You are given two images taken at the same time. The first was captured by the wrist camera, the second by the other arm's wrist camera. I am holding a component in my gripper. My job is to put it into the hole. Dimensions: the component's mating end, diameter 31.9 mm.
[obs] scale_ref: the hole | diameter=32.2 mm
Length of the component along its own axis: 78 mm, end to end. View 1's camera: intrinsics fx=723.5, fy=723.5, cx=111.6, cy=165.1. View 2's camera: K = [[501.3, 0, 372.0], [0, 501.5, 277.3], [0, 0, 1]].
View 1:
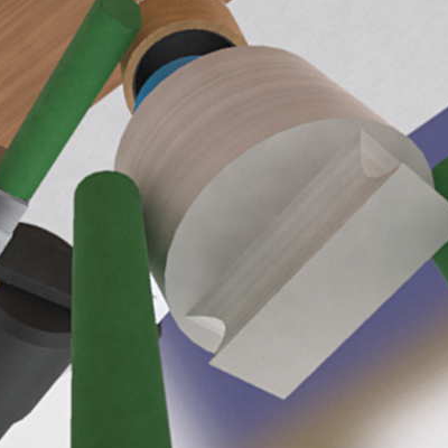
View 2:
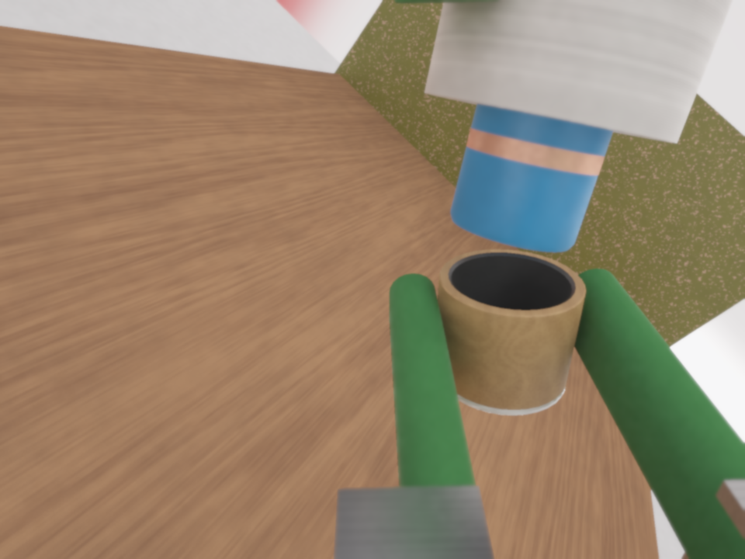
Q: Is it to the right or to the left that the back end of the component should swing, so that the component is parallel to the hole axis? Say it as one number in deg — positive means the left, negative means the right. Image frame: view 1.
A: 13

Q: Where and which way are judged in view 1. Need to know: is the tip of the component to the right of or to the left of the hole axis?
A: Left

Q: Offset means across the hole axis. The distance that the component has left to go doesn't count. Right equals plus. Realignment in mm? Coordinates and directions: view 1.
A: 2.9 mm

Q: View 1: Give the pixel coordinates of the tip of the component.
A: (187, 108)

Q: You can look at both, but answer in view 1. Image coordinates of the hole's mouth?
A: (190, 84)

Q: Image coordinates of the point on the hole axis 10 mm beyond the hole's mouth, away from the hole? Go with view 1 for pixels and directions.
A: (195, 100)

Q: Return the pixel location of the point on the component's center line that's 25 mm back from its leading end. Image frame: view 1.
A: (223, 153)

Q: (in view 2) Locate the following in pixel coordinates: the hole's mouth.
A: (510, 278)

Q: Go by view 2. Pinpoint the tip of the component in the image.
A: (509, 231)

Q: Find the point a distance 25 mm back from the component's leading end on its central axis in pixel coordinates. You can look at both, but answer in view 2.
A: (538, 132)

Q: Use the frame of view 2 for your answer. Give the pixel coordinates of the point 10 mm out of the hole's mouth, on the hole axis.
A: (514, 244)

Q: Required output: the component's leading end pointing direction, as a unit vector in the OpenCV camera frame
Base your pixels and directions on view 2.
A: [-0.19, 0.92, 0.35]

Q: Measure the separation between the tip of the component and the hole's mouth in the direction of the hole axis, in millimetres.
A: 14.6 mm

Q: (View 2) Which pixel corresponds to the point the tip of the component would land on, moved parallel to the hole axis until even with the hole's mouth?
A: (503, 281)

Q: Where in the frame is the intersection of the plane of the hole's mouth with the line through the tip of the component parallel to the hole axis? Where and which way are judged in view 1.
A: (180, 86)
